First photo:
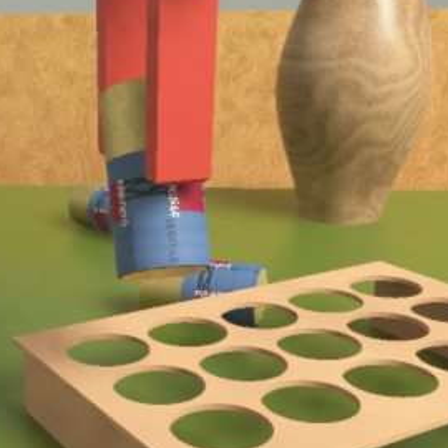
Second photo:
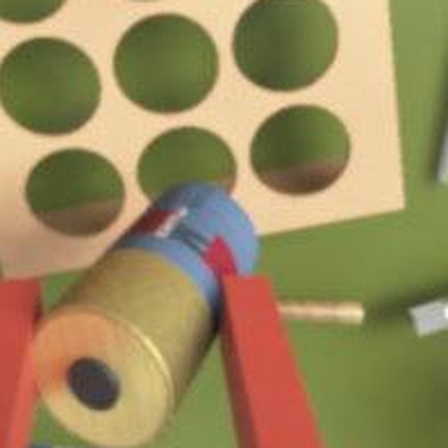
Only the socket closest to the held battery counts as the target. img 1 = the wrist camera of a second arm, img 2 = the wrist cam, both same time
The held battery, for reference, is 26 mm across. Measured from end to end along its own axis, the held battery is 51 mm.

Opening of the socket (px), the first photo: (158, 384)
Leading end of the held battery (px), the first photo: (164, 273)
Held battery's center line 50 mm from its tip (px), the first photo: (146, 92)
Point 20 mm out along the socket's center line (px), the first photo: (160, 319)
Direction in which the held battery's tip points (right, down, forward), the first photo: [0.10, 0.99, 0.00]
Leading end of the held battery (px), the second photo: (201, 237)
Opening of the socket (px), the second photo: (186, 173)
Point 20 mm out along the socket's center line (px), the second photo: (193, 210)
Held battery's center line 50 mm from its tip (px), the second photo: (95, 381)
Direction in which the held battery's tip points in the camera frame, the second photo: [0.39, -0.25, 0.88]
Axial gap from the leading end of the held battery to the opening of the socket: 34 mm
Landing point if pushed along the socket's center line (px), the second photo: (188, 170)
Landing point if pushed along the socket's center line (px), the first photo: (162, 384)

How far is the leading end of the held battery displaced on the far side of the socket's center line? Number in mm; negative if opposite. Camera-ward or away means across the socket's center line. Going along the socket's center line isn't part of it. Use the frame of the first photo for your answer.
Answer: 0

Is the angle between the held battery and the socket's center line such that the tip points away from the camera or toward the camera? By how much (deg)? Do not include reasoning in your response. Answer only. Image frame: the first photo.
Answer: Toward, 24.1°

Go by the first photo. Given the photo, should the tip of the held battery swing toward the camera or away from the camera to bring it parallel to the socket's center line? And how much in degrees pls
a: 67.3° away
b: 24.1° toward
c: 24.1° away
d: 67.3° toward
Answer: c

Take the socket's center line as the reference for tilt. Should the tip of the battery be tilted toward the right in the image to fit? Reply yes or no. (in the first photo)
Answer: no

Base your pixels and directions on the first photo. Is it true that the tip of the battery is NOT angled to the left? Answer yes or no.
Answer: yes
